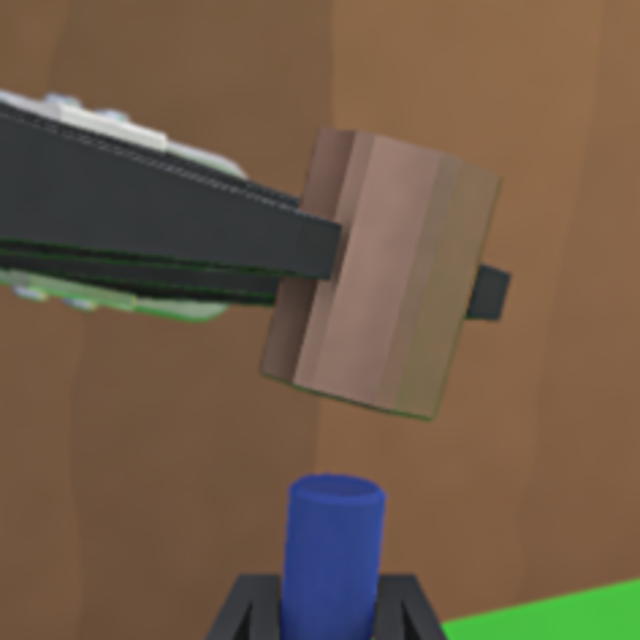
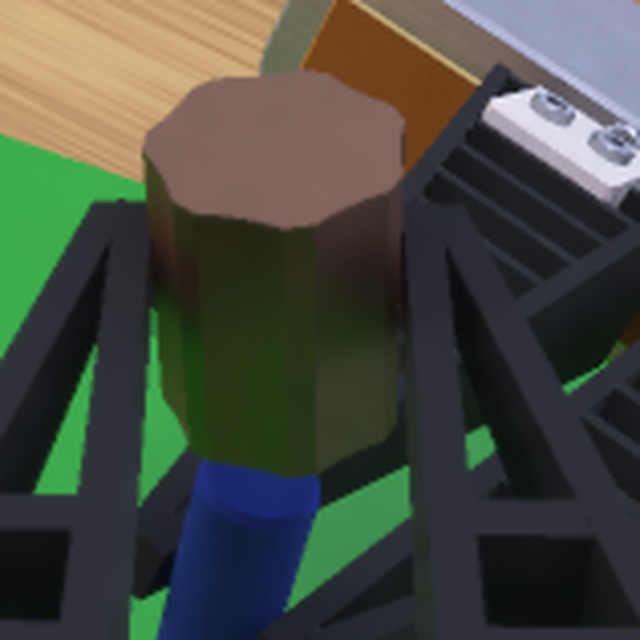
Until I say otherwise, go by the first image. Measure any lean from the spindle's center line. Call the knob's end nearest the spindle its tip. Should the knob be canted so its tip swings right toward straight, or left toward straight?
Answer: Right

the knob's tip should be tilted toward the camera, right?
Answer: no

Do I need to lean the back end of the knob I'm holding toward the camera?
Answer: Yes.

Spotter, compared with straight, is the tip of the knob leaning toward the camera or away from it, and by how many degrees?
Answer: Toward the camera, 7°
